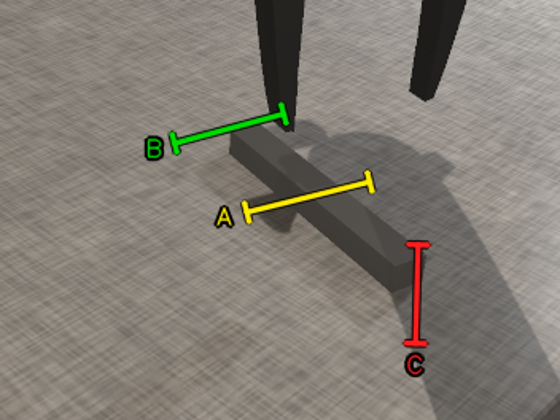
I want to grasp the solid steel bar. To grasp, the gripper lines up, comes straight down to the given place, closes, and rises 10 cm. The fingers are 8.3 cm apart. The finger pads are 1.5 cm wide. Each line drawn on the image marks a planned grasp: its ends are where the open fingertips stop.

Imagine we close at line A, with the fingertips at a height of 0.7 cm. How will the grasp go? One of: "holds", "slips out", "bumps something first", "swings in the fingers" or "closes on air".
holds
